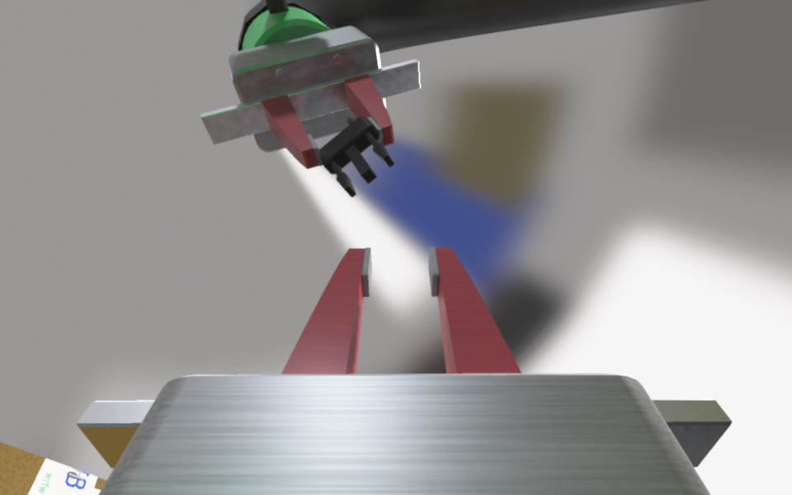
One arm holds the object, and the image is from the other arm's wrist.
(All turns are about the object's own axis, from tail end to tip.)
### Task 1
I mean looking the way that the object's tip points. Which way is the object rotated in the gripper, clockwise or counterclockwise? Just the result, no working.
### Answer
clockwise

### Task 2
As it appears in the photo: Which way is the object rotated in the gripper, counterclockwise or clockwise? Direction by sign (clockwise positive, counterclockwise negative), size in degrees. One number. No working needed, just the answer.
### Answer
-25

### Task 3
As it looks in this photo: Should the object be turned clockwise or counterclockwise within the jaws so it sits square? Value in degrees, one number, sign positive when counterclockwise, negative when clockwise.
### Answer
-25

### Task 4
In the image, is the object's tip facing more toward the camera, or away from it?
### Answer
toward
